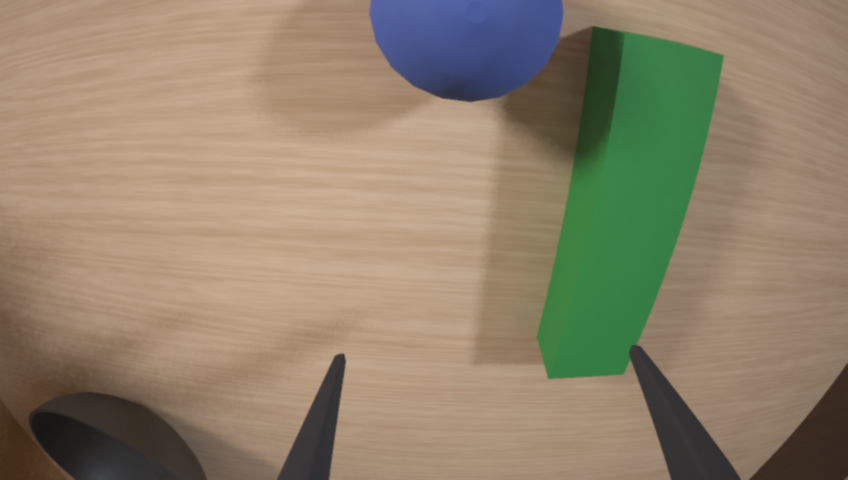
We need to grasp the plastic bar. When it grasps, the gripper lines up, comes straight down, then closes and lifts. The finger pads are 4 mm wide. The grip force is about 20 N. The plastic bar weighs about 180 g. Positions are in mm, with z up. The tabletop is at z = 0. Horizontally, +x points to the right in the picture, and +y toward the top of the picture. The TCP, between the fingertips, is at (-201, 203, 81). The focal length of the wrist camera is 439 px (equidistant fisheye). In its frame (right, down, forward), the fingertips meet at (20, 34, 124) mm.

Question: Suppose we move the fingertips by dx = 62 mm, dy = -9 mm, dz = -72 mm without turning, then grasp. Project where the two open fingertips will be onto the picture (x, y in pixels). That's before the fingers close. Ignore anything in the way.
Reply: (513, 253) and (682, 250)

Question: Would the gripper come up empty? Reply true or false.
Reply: false

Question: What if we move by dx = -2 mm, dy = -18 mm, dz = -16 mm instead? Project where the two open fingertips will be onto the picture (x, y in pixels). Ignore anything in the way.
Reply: (352, 361) and (596, 355)

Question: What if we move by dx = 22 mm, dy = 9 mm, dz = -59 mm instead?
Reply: (423, 231) and (632, 230)

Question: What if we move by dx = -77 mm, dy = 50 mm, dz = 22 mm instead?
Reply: (28, 251) and (349, 252)

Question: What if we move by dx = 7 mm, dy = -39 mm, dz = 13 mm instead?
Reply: (374, 462) and (623, 448)
